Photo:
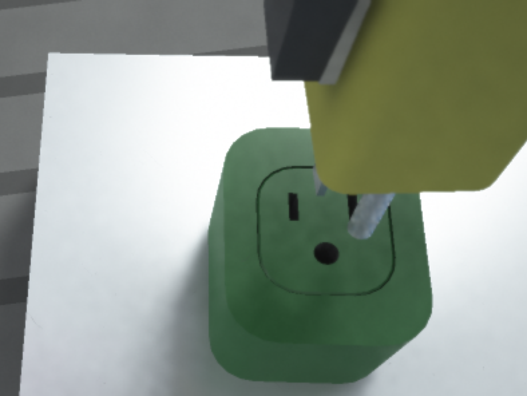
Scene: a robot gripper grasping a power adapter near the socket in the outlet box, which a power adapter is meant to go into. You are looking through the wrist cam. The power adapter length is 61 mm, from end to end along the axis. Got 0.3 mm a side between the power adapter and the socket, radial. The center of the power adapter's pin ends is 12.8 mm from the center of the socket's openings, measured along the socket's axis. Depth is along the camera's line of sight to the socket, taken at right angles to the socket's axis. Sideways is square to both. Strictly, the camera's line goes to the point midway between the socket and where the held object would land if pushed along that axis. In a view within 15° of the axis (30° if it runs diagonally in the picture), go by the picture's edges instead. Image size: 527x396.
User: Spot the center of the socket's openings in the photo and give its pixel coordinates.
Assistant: (324, 228)
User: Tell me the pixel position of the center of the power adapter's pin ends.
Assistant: (354, 204)
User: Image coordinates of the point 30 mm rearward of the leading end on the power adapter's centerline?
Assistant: (425, 62)
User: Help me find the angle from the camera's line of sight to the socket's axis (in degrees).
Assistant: 36°
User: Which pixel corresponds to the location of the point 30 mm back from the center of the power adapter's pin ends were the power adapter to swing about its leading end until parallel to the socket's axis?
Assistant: (433, 78)
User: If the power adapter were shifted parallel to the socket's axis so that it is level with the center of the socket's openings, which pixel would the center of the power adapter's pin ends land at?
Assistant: (332, 240)
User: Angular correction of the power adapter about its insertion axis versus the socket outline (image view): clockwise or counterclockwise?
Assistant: clockwise
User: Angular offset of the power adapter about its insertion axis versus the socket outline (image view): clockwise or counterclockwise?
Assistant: counterclockwise
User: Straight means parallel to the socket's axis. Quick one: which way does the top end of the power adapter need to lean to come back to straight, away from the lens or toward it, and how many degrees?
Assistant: Toward the lens, 4°
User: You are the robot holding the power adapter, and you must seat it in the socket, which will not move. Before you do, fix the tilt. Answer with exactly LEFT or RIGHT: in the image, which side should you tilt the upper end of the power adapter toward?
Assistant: RIGHT
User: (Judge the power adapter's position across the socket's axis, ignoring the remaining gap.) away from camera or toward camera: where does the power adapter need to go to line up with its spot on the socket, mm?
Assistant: away from camera, 2 mm
